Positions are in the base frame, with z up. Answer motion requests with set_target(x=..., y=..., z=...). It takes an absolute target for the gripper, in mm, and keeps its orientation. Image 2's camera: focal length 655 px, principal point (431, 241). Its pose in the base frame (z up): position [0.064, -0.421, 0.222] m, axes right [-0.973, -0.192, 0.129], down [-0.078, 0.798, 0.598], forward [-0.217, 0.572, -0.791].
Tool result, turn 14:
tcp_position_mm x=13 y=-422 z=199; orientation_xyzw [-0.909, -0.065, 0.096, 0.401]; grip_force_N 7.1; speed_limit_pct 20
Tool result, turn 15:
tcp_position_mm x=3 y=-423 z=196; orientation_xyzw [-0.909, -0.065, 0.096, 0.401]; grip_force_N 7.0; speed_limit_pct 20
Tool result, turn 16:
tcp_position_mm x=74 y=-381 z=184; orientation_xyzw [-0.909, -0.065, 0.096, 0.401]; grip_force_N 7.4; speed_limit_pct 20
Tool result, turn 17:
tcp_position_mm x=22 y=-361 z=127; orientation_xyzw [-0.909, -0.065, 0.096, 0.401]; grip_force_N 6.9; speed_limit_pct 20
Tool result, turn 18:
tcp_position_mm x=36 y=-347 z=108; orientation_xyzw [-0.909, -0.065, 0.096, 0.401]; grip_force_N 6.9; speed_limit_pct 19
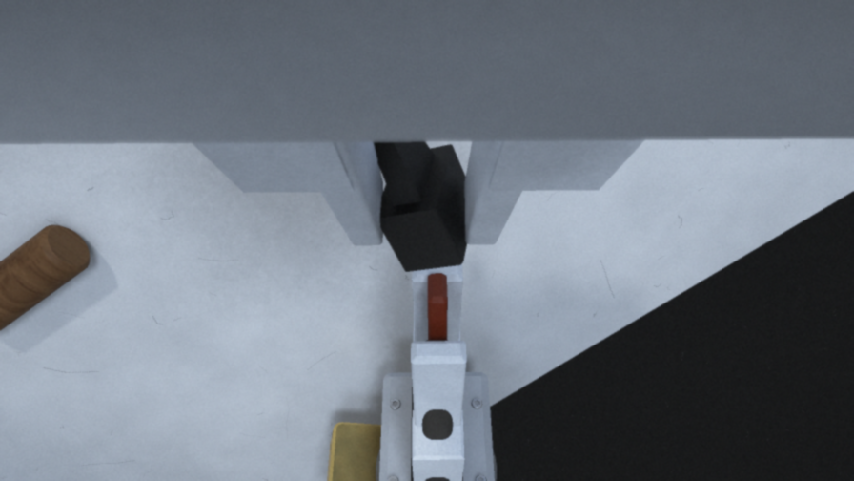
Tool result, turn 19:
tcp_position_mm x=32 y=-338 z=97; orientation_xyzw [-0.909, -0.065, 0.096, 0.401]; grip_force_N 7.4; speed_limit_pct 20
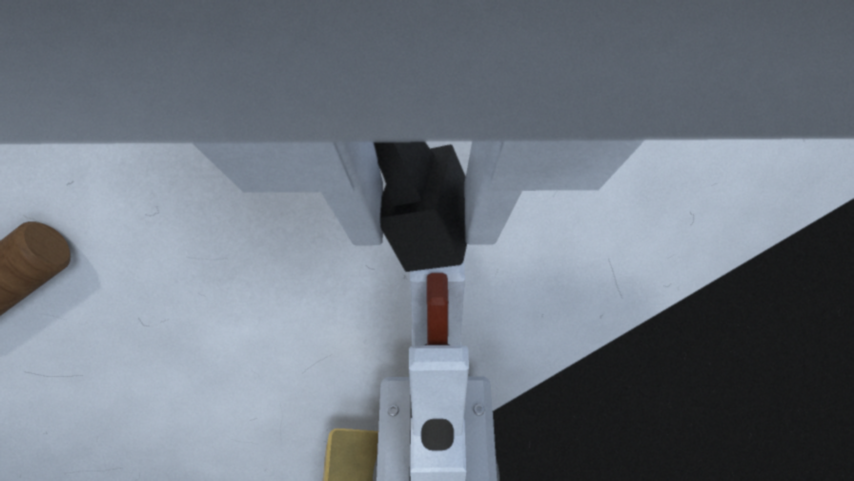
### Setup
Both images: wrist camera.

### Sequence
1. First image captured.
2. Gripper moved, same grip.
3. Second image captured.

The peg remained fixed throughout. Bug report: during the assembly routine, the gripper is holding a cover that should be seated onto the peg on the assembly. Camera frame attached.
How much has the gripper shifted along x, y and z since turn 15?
x=29 y=85 z=-99
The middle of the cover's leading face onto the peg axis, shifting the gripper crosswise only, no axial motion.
set_target(x=32, y=-338, z=87)
